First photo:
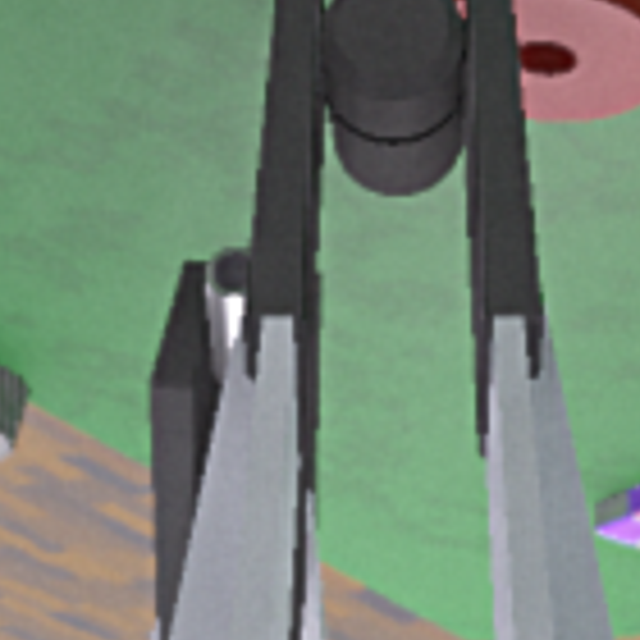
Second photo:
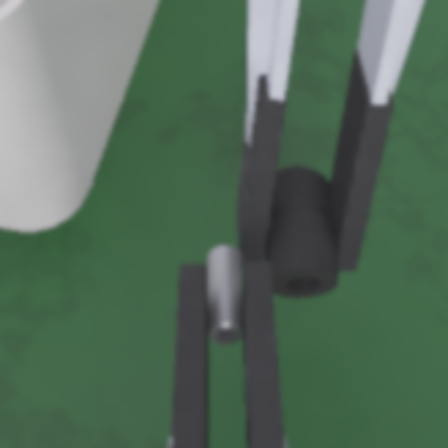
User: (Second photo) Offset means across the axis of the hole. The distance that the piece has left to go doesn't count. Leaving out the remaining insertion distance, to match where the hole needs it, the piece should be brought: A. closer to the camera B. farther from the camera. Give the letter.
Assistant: B
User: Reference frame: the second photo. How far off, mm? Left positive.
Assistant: 14.6 mm
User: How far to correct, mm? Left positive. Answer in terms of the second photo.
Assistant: -14.6 mm
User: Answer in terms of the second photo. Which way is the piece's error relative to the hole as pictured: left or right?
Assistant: Left
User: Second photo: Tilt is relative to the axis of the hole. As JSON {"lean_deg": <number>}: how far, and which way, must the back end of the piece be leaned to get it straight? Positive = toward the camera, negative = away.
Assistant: {"lean_deg": -14}
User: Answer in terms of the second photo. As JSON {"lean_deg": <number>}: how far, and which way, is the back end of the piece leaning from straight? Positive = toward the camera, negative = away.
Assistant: {"lean_deg": 14}
